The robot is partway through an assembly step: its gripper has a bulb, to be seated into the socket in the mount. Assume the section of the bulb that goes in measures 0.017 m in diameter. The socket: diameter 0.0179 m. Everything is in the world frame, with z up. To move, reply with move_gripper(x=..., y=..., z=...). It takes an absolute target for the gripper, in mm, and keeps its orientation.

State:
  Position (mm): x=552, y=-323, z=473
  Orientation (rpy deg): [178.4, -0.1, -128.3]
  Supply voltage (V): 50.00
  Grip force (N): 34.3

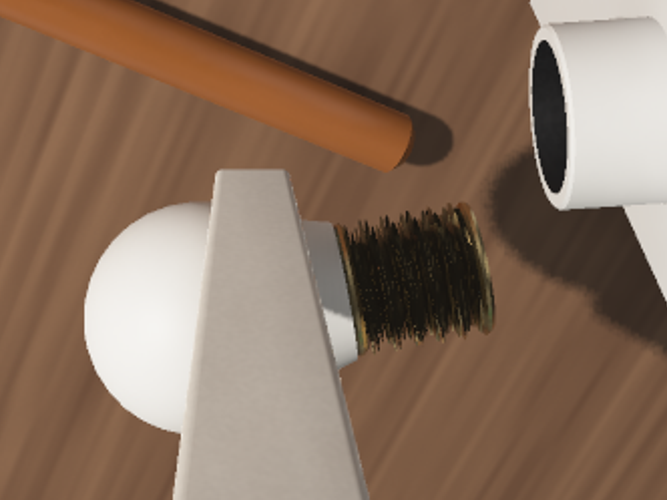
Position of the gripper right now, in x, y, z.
x=552, y=-323, z=473
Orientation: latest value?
[178.4, -0.1, -128.3]
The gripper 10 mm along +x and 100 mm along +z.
move_gripper(x=562, y=-323, z=573)
